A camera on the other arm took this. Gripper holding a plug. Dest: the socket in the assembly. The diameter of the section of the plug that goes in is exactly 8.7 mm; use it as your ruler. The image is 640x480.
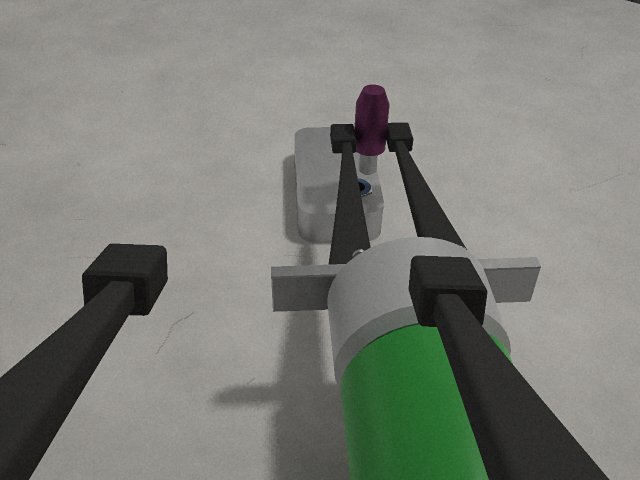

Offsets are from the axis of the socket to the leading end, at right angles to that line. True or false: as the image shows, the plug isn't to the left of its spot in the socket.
True
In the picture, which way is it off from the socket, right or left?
right
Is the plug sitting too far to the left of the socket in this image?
No
